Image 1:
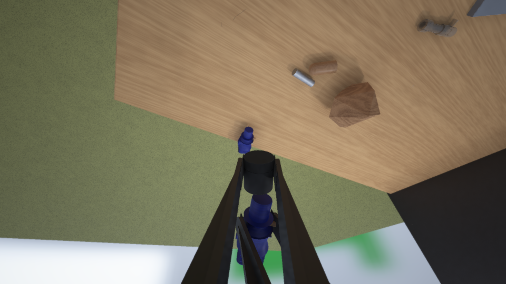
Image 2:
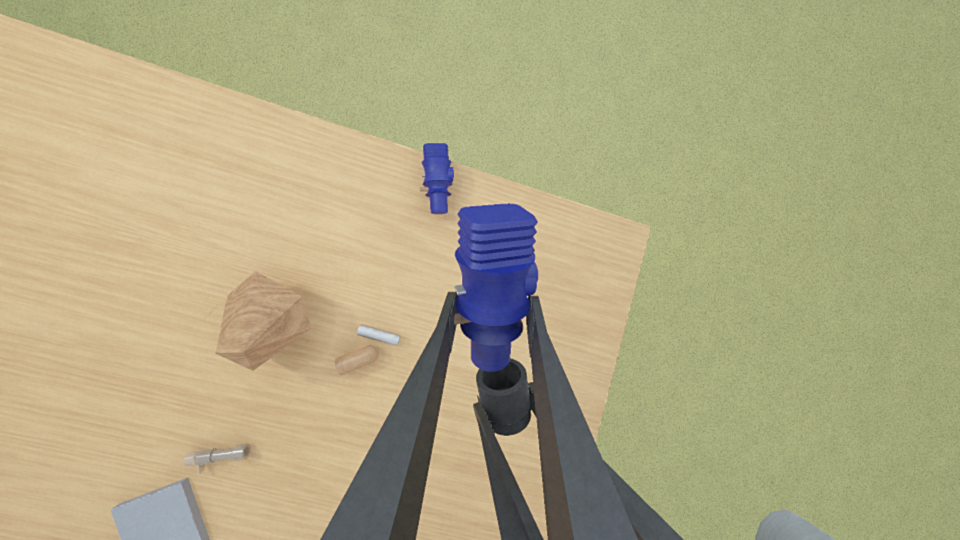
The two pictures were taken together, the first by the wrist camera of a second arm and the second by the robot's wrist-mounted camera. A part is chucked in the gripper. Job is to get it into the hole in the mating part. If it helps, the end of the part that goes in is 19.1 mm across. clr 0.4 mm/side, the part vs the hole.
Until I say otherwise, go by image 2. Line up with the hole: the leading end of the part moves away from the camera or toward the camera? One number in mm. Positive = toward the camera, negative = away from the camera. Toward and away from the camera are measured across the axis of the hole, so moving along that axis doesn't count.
-1.2
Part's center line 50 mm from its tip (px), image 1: (253, 240)
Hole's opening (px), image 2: (501, 374)
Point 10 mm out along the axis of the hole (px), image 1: (258, 195)

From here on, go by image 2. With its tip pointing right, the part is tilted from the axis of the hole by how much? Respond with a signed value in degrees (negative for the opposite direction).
-9

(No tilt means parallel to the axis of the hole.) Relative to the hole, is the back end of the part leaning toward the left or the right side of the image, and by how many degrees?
Toward the right side, 9 degrees
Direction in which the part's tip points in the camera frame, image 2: [-0.02, 0.88, 0.47]
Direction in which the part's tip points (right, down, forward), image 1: [0.16, -0.94, -0.31]

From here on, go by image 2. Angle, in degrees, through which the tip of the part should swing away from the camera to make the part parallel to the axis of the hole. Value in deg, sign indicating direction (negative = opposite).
-2
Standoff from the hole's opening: 13.0 mm
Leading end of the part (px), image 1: (262, 198)
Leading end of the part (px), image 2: (490, 357)
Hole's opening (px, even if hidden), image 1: (258, 186)
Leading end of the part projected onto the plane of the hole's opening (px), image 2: (493, 377)
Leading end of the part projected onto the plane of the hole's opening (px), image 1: (262, 186)
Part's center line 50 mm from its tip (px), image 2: (494, 263)
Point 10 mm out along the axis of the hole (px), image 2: (498, 359)
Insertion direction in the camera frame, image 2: [0.15, 0.88, 0.45]

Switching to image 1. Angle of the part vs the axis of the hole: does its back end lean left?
Yes

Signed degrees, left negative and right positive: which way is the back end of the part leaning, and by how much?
-9°
